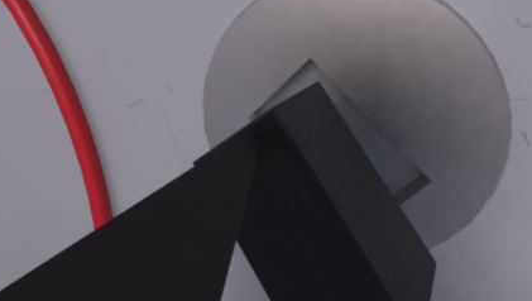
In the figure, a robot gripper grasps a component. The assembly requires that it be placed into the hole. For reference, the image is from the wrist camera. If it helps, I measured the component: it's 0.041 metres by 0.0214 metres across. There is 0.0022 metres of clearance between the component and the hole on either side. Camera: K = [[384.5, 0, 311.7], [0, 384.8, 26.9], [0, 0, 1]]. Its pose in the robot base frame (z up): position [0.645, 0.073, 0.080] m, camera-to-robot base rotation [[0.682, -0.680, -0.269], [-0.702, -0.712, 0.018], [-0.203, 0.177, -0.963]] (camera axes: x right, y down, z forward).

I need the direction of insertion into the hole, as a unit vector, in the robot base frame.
[0.00, 0.00, -1.00]
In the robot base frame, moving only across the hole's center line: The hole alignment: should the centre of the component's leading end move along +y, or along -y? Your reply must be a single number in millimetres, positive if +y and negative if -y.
-0.2
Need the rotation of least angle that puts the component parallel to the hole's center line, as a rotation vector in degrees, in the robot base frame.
[12, 5, 0]
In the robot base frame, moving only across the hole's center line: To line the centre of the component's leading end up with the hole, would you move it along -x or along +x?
-x
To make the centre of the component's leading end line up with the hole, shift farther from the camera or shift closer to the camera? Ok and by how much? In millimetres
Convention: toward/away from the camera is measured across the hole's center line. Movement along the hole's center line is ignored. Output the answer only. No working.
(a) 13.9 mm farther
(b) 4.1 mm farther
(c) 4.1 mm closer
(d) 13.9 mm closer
b
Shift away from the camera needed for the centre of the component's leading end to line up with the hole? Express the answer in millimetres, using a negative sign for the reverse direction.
4.1
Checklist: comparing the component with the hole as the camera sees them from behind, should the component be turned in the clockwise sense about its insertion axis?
No
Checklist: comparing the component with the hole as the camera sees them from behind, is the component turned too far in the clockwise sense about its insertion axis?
Yes
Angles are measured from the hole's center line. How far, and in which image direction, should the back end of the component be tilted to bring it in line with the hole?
13° to the right
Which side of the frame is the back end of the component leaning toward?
Left
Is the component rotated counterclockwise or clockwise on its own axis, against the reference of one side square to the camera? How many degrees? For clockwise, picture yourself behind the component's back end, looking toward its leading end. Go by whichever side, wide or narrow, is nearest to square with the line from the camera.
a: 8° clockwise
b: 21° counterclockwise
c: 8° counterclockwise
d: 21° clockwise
d
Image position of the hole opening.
(336, 148)
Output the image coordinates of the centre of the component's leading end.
(335, 188)
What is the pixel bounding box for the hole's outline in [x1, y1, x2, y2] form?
[248, 58, 431, 234]
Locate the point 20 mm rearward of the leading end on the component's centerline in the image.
(293, 246)
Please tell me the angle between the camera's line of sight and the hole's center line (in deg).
29°
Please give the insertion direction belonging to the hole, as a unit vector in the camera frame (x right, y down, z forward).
[0.20, -0.18, 0.96]
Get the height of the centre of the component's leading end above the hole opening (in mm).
23.3 mm
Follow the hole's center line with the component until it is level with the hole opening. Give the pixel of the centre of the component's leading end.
(348, 137)
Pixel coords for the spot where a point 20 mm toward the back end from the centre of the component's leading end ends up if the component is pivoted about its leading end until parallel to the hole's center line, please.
(317, 260)
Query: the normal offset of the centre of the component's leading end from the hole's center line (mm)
4.6 mm
